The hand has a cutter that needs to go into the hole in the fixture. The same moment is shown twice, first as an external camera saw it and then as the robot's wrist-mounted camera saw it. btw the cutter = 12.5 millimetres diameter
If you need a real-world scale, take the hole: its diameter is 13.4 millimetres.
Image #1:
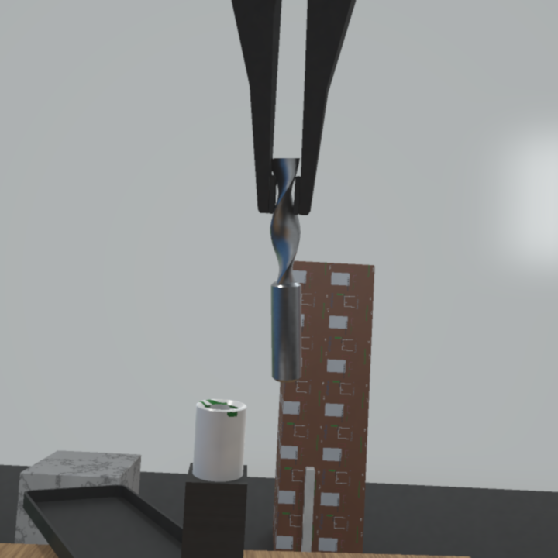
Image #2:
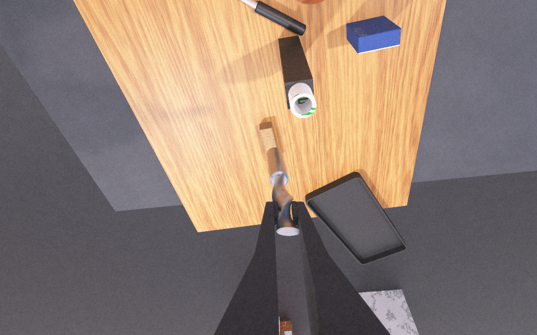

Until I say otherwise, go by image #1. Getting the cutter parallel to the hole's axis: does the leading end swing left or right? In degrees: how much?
4.0° left
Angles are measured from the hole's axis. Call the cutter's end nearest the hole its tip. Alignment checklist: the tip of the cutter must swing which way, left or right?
left
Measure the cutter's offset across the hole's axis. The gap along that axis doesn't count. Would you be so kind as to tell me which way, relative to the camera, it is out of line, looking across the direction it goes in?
Away from the camera
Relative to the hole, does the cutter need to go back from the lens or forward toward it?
Forward toward the lens, 35 mm.
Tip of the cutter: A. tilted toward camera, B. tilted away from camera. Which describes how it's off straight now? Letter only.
B
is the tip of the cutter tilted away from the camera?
yes
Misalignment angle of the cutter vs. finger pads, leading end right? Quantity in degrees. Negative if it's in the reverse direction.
3.4
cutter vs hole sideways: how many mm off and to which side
25 mm, right
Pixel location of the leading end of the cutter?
(286, 379)
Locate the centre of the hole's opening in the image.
(221, 404)
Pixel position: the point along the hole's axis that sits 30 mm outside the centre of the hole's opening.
(226, 324)
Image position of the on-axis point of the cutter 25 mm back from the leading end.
(286, 320)
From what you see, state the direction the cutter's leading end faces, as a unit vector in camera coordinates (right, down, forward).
[0.01, 0.99, 0.13]
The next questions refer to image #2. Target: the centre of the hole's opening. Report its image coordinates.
(303, 106)
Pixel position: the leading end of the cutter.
(274, 153)
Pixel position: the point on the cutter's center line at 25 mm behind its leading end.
(277, 169)
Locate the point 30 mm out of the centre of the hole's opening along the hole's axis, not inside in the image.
(308, 123)
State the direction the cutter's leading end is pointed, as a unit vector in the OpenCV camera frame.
[-0.06, -0.47, 0.88]
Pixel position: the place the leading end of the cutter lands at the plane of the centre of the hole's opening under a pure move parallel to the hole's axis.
(274, 151)
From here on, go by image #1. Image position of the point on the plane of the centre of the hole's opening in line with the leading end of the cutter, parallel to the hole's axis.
(286, 389)
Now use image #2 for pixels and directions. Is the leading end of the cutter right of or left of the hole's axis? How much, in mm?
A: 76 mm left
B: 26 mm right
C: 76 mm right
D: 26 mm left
D
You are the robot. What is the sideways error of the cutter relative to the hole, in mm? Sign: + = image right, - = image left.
-26 mm
